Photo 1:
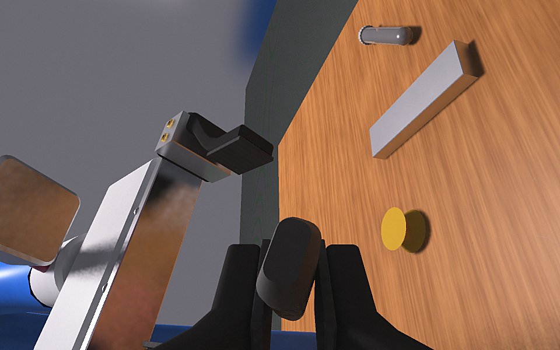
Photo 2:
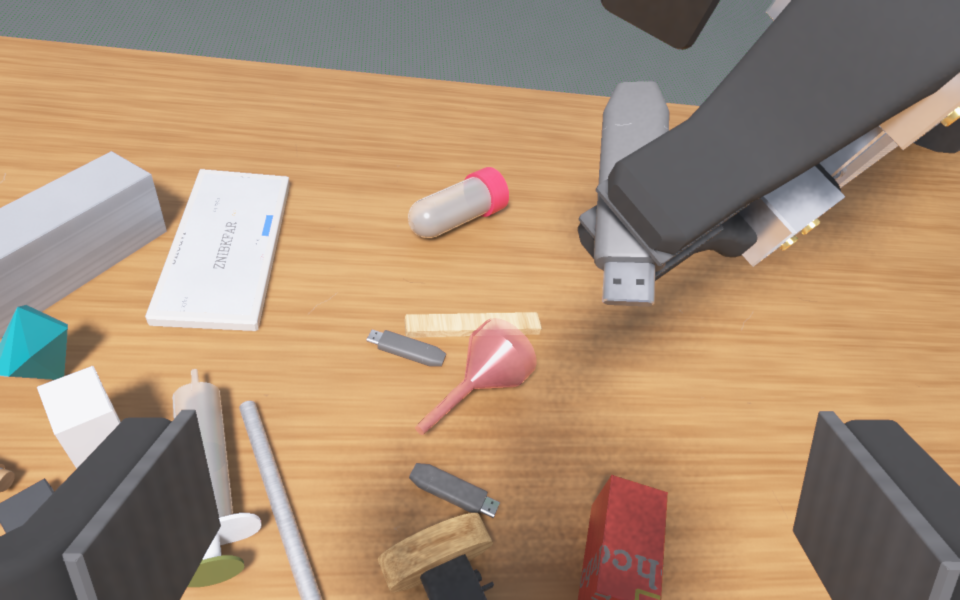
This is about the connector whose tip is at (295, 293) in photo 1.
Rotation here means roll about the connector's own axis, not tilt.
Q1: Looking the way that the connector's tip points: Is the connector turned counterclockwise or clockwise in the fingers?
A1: Clockwise
